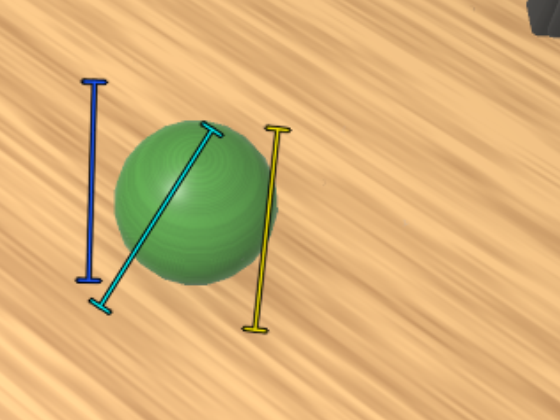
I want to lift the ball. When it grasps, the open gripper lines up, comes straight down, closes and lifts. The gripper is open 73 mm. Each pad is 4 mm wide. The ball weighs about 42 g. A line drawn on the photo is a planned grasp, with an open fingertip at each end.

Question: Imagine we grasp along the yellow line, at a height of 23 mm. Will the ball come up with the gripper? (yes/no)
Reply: no
